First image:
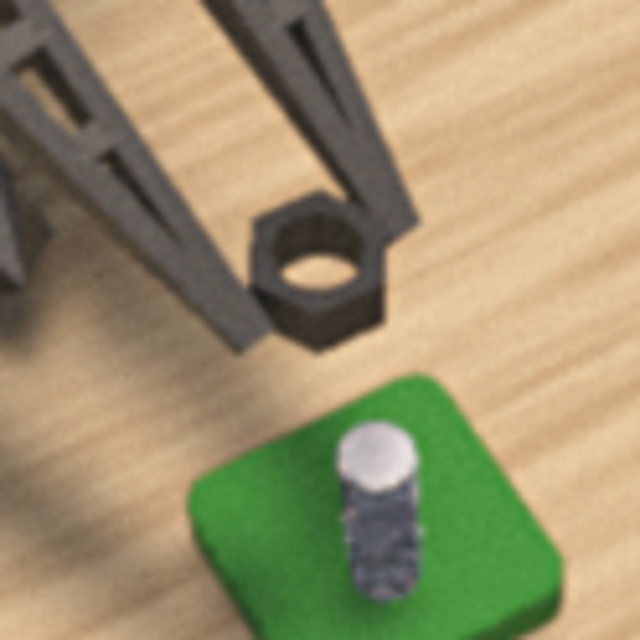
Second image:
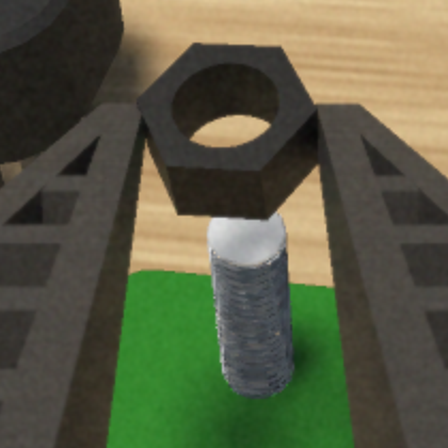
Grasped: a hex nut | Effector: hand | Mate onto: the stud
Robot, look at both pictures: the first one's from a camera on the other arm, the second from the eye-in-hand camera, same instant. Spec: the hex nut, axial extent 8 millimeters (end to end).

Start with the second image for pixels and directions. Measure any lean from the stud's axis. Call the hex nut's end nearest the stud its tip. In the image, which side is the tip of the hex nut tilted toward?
Right
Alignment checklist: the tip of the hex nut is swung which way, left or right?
right
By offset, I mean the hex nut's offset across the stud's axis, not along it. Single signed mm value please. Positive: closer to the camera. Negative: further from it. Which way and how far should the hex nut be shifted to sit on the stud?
-8.8
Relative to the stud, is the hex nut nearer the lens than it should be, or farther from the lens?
Nearer
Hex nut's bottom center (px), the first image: (320, 294)
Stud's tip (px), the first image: (376, 453)
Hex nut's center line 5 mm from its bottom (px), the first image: (319, 268)
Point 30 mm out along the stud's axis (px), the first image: (365, 320)
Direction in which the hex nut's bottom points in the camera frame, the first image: [-0.05, 0.46, 0.88]
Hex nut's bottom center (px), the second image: (234, 156)
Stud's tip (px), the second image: (246, 231)
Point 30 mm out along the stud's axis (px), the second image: (231, 64)
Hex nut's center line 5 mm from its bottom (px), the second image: (229, 126)
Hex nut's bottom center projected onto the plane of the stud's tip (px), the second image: (247, 293)
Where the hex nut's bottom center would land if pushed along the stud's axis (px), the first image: (333, 408)
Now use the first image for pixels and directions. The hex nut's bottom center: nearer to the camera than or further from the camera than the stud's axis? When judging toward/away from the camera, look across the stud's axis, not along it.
Further
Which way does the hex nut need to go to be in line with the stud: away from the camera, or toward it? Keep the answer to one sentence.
It needs to go toward the camera.
